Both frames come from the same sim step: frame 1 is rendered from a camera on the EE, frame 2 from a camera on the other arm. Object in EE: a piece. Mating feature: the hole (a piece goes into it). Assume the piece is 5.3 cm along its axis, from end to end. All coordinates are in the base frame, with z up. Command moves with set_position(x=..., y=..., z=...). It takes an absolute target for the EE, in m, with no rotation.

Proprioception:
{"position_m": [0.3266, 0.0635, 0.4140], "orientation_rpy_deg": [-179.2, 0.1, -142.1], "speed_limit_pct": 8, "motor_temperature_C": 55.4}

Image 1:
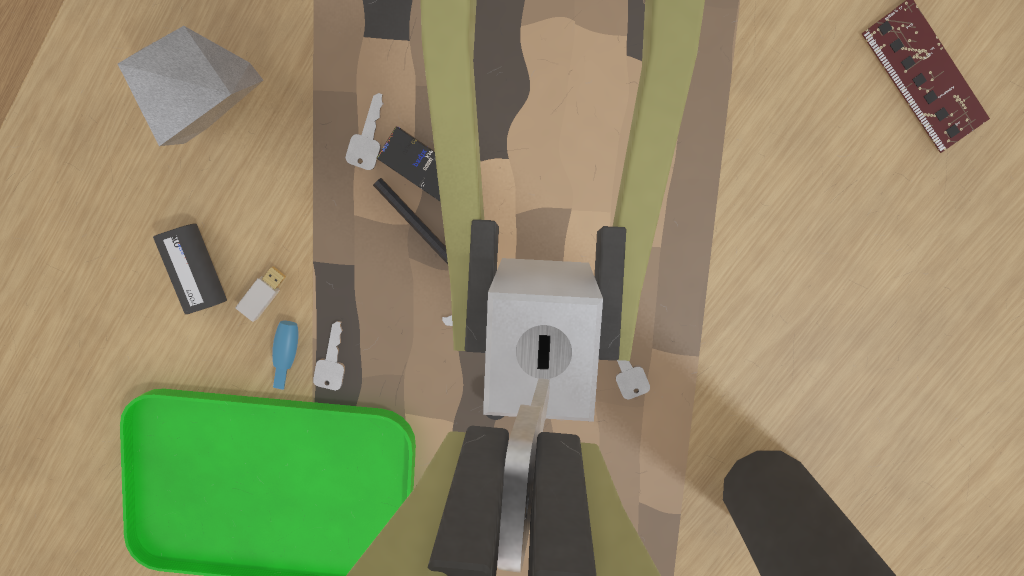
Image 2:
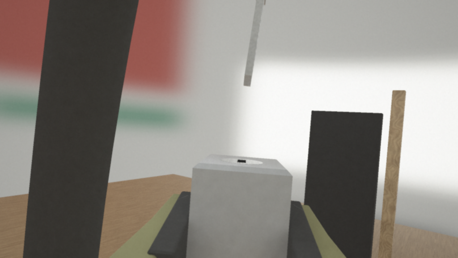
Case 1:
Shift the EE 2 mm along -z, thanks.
set_position(x=0.3266, y=0.0635, z=0.4120)
